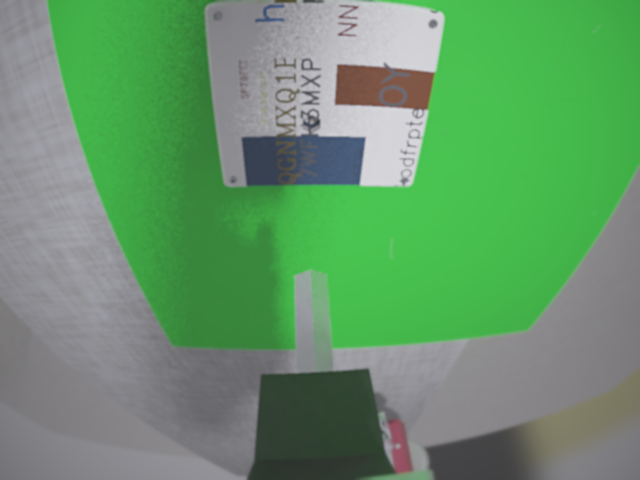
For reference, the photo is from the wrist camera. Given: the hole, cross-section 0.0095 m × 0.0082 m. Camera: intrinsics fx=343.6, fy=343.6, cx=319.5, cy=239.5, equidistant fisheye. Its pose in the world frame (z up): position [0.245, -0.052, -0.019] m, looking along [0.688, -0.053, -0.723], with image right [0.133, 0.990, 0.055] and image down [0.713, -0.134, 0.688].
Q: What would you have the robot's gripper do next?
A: Swing the grasped workpiece's tail end 10.3° closer to the camera, pivoting on its tip. Turn it 3.0° clockwise, as seen from its tail end. Move the grasped workpiece 3.4 mm right. Then guide it straight in.
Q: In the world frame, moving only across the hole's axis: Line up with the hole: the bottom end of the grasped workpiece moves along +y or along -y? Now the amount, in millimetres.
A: 3.3 mm +y
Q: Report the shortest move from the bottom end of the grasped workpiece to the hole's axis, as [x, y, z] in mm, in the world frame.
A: [0.8, 3.3, 0.0]
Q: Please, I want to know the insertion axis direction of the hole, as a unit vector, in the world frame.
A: [0.00, 0.00, -1.00]
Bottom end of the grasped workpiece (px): (310, 277)
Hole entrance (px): (311, 124)
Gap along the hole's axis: 90.2 mm
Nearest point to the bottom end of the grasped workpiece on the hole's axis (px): (324, 277)
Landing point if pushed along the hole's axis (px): (304, 123)
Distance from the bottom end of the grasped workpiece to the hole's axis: 3.4 mm
